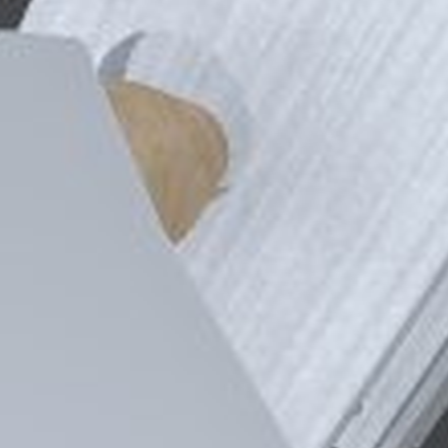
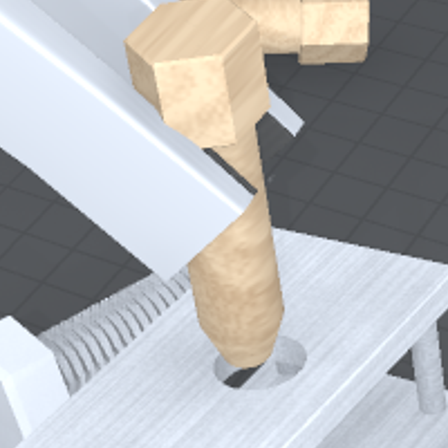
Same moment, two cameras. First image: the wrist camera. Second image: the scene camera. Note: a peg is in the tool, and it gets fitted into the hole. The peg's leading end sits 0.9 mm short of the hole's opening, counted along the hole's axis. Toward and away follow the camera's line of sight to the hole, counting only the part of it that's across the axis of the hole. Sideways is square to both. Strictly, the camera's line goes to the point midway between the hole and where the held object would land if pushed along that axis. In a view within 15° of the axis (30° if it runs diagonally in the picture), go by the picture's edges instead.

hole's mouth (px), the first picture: (168,118)
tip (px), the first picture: (186,148)
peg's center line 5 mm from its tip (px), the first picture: (155,158)
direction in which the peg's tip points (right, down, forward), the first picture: [0.66, -0.10, 0.74]
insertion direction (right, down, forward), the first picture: [0.64, -0.21, 0.74]
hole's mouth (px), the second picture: (259,361)
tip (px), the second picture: (247,351)
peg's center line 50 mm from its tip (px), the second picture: (205,116)
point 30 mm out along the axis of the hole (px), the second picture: (231,215)
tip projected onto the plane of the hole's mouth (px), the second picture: (248,355)
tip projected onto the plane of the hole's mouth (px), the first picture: (191,145)
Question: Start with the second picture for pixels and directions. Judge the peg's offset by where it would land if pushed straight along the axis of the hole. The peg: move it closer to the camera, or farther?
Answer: Closer
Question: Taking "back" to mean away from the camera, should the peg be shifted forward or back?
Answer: forward
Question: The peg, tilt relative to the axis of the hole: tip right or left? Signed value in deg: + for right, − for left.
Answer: -1
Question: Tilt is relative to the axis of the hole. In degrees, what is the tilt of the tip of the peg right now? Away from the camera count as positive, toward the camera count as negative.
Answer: +6°
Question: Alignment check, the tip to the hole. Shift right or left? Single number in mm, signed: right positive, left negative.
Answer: 1.7
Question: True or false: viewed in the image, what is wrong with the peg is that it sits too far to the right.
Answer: False
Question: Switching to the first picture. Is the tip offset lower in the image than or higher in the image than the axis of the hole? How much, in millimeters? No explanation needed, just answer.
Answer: lower, 3.0 mm
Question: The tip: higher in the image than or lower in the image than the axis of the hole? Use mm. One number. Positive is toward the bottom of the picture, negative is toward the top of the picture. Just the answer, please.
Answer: 3.0
